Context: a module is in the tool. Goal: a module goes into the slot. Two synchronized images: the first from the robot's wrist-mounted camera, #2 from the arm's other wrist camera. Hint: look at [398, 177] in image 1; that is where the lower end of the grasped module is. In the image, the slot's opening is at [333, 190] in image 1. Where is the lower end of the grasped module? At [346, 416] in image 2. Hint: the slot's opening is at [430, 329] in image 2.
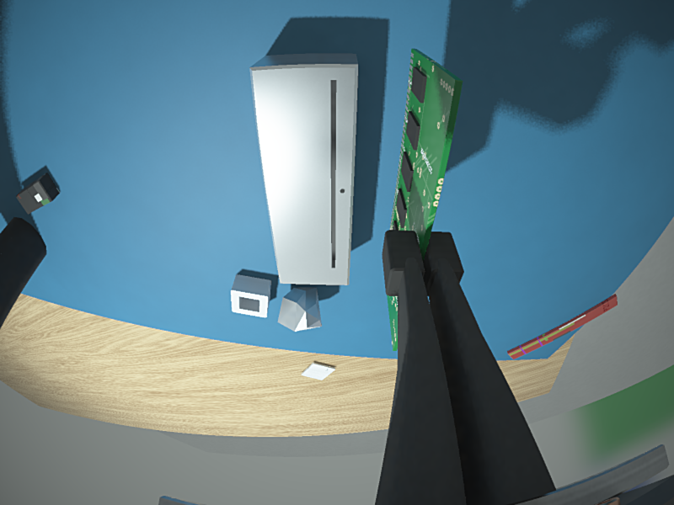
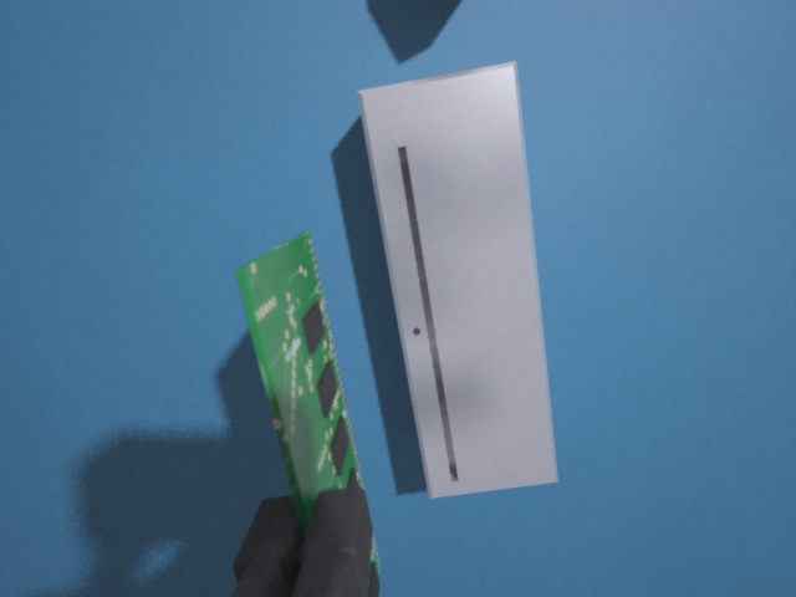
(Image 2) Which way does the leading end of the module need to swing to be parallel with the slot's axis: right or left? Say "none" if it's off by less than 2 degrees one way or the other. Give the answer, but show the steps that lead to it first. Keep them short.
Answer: Leading end at [346, 416]
20 mm back along its center line: [333, 462]
If it were straight, that would be at [334, 461]
The difference has a component of 0.8 px left
At about 4.61 px/mm, that's 0.8 / 4.61 = 0.2 mm
Its rear end leans asin(0.2 / 20) = 1° that way, so its leading end points right
Answer: none
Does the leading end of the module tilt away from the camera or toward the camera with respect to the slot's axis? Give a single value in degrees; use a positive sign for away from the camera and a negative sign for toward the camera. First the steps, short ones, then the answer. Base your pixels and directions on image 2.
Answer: If it were straight, the module would be seen about 29° from end-on
It's seen about 30° from end-on
Its rear end leans 30 - 29 = 1° away from the camera, so its leading end points toward the camera
Answer: -1
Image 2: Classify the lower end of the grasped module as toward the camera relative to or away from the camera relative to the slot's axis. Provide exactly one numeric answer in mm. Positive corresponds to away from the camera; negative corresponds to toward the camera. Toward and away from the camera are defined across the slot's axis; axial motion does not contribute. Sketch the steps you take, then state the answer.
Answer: Image 2: leading end at [346, 416], slot at [430, 329]
Image 1: leading end at [398, 177], slot at [333, 190]
Let g be the gap along the axis, d the offset away from image 2's camera, and s the offset to the right in image 2
s ≈ -19.9 mm
In image 2 it looks 19.4 mm out along the axis: 0.31 g + 0.92 d + 0.23 s = 19.4
In image 1 it looks -6.6 mm out along the axis: 0.54 g - 0.82 d - 0.18 s = -6.6
Solving: g = 13.7 mm, d = 21.4 mm
Answer: 21.4
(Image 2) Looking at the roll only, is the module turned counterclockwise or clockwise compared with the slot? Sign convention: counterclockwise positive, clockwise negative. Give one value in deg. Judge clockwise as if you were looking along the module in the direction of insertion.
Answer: 0
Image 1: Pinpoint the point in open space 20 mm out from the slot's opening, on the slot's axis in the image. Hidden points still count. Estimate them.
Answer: [331, 219]
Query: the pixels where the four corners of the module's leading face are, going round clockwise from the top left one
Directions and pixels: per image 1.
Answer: [410, 55], [415, 56], [387, 264], [384, 264]
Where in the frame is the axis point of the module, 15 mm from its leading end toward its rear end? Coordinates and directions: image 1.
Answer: [405, 200]
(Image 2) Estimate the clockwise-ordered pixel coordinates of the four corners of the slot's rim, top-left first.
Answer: [398, 155], [407, 154], [457, 475], [450, 476]
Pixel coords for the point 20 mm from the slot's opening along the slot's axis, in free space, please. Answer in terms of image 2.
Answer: [434, 355]
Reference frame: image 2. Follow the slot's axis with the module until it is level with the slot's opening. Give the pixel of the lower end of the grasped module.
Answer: [352, 393]
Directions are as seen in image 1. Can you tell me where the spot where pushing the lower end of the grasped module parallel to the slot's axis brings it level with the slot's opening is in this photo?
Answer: [394, 161]
